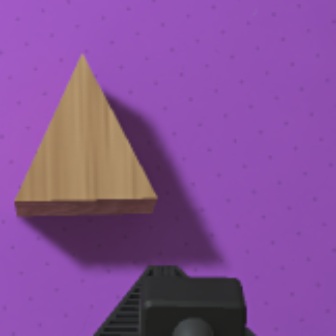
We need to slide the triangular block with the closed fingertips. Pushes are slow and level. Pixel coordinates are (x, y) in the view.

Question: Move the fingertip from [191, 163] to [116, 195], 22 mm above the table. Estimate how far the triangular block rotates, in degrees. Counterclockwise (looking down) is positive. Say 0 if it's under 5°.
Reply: -38
